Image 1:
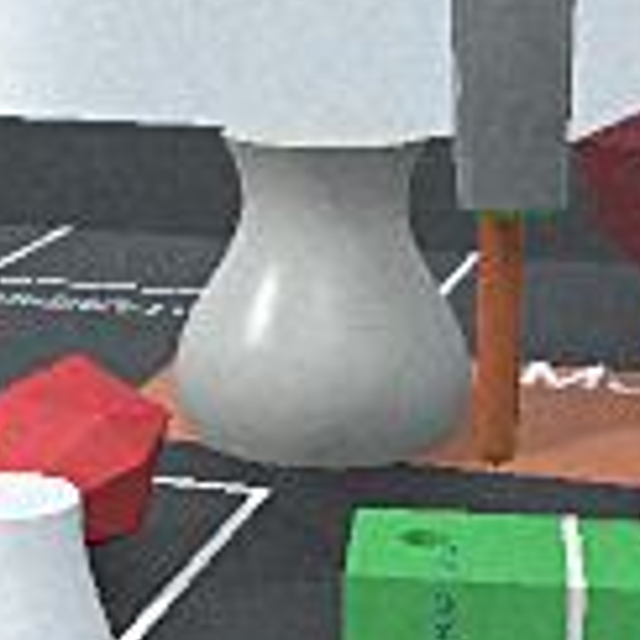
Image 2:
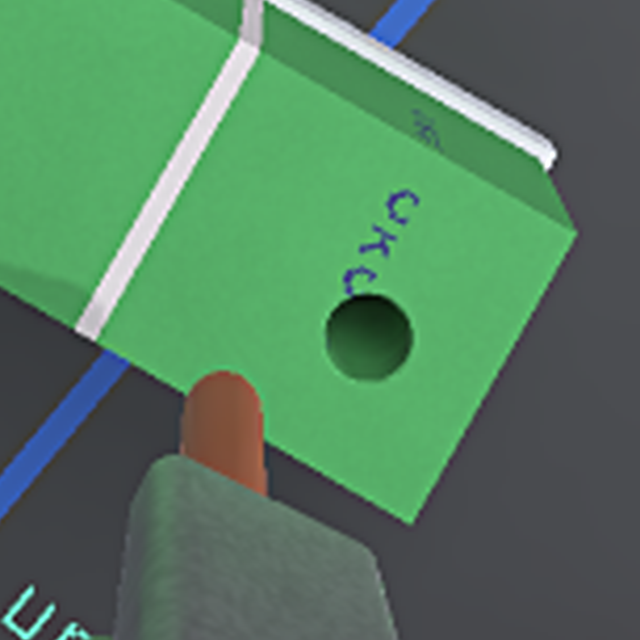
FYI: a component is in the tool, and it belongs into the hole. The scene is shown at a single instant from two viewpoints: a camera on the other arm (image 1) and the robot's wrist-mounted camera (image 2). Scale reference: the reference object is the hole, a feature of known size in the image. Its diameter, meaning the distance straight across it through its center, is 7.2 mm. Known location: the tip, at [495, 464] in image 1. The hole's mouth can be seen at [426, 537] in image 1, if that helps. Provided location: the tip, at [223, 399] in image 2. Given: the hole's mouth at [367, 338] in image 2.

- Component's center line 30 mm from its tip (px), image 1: [500, 261]
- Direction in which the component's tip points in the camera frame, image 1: [0.02, 0.96, 0.27]
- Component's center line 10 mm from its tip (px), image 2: [222, 450]
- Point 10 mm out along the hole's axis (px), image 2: [373, 386]
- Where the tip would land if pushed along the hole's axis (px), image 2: [226, 355]
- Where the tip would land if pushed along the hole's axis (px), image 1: [493, 524]
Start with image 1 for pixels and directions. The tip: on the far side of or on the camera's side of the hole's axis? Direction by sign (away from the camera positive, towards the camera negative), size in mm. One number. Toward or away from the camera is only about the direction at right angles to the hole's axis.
6.9
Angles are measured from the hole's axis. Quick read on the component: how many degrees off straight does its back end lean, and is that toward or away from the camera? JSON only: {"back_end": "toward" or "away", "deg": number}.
{"back_end": "toward", "deg": 2}
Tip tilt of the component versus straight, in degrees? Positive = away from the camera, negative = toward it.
+2°
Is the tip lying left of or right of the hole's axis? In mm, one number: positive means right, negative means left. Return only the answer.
9.3
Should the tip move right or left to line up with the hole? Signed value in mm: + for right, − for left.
-9.3
